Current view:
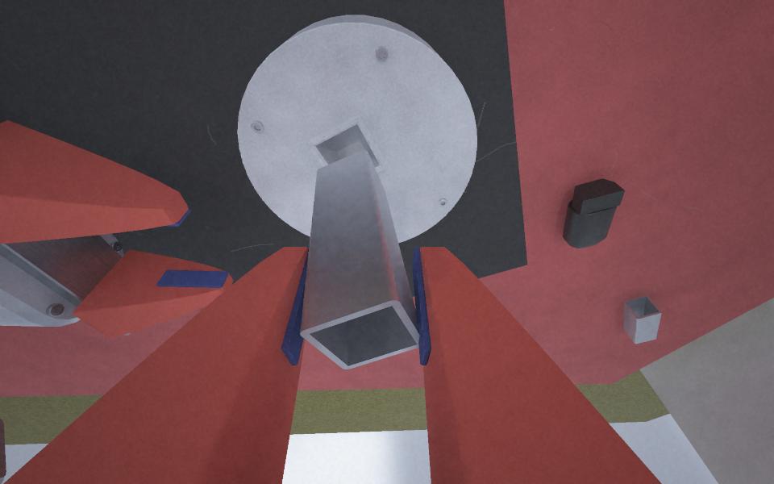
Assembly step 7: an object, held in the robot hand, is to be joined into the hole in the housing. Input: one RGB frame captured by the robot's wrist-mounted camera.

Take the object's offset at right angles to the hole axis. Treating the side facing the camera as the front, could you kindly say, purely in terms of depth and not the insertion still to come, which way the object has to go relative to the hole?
Toward the back
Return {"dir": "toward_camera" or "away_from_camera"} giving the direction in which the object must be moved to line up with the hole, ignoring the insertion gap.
{"dir": "away_from_camera"}
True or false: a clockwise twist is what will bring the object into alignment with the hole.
False
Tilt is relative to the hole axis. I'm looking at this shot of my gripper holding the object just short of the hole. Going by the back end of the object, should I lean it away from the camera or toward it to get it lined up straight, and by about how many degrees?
Away from the camera, 3.2°
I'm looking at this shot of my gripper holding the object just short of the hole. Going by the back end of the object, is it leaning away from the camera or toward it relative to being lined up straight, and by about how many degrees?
Toward the camera, 3.2°
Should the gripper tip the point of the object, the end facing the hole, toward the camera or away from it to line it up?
Toward the camera
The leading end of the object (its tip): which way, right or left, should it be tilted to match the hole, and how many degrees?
Right, 4.9°
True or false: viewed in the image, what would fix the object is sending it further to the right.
False
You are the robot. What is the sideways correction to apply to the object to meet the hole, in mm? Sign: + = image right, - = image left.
-3 mm
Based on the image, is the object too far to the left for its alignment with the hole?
No
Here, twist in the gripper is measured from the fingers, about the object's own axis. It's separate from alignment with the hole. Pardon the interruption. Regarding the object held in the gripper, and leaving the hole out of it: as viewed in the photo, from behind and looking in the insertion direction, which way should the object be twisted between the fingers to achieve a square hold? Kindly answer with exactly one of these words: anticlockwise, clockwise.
clockwise
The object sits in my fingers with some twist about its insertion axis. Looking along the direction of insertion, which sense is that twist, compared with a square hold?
Counterclockwise
